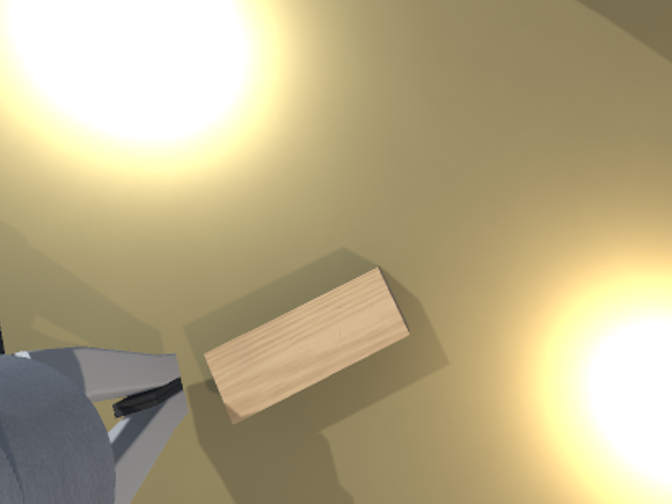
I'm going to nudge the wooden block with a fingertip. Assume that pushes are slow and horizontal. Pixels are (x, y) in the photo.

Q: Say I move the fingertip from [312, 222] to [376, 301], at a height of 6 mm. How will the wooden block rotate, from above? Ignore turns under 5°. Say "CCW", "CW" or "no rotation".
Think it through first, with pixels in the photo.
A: In the photo, it goes mostly down.
The center of mass is at [312, 339].
The push's line passes right of the center of mass.
Pushing down, right of the center of mass, turns it clockwise.
Answer: CW
